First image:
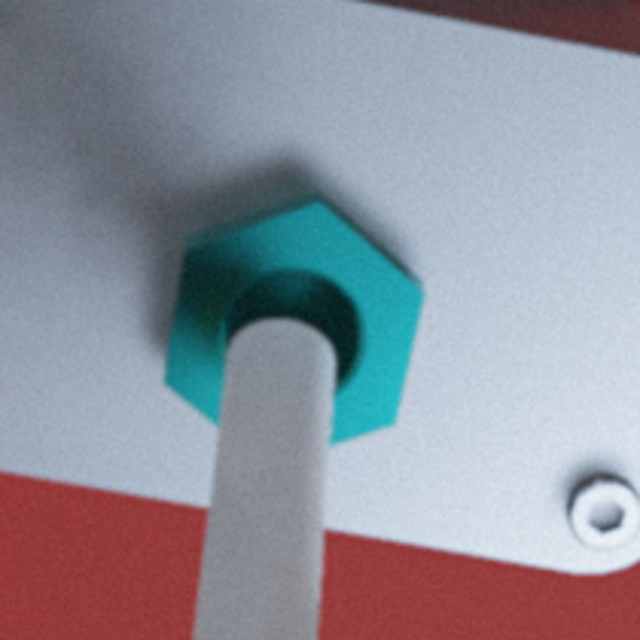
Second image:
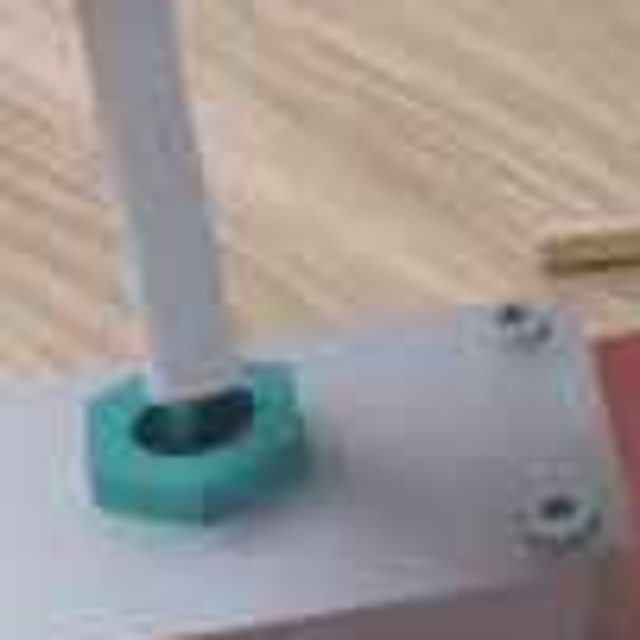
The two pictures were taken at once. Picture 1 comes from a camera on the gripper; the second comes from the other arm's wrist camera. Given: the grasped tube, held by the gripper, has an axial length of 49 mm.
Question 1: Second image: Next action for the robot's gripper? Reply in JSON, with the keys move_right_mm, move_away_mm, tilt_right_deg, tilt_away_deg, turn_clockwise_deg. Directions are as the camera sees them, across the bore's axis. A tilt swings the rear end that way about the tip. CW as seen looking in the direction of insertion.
{"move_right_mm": -0.7, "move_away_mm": -1.2, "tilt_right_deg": -1, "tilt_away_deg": -24, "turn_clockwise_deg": 0}
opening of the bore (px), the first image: (292,339)
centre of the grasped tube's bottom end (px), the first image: (280,361)
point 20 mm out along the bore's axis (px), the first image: (294,435)
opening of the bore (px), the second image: (192,417)
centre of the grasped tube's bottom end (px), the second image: (195,389)
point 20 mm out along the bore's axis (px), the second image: (149,203)
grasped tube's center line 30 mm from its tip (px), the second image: (126,20)
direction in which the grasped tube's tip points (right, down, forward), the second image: [0.18, 0.98, 0.00]
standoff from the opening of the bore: 1.7 mm
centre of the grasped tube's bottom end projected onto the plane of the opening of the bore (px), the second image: (199,407)
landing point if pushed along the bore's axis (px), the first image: (280,353)
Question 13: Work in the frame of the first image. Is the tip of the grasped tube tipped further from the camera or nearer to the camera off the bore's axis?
nearer
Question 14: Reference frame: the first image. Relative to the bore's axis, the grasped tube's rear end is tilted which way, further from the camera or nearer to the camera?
further
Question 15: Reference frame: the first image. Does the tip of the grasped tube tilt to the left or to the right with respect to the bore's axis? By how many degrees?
right, 4°
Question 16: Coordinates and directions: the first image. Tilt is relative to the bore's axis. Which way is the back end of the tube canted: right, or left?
It's canted left.
